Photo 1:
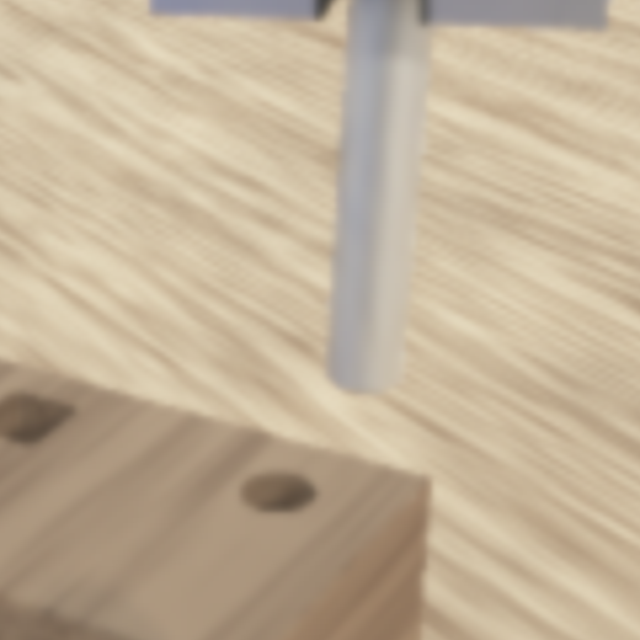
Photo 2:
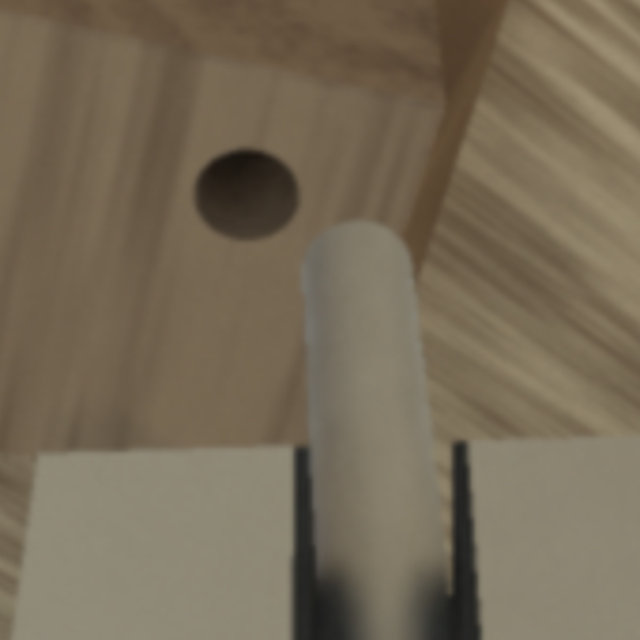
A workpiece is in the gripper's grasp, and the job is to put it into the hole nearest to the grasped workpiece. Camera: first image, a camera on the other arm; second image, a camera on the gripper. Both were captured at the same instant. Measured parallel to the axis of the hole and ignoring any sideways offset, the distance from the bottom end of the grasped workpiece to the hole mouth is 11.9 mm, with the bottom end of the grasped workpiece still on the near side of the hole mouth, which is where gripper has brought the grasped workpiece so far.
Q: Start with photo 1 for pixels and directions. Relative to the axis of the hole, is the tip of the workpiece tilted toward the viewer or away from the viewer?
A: toward
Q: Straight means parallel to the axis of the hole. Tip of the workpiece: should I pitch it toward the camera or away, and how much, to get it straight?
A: Away, 4°
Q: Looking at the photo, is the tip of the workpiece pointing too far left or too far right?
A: It's pointing too far left.
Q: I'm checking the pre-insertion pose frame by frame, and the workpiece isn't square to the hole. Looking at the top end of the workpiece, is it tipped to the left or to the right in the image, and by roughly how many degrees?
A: To the right, about 2°
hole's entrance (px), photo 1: (277, 492)
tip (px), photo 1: (362, 382)
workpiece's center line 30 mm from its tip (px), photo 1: (388, 46)
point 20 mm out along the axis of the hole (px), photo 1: (279, 301)
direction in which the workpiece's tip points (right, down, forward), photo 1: [-0.01, 0.84, 0.54]
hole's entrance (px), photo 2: (246, 195)
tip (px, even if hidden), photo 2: (356, 264)
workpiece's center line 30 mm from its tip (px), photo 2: (377, 526)
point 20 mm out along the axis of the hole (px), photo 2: (241, 361)
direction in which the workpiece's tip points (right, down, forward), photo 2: [0.00, -0.59, 0.81]
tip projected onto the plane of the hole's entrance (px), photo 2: (353, 170)
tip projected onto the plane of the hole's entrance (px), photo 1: (358, 492)
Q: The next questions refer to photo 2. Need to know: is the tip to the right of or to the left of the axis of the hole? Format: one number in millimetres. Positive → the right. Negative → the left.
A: 7.5
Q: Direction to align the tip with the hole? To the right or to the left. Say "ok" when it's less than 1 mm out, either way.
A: left
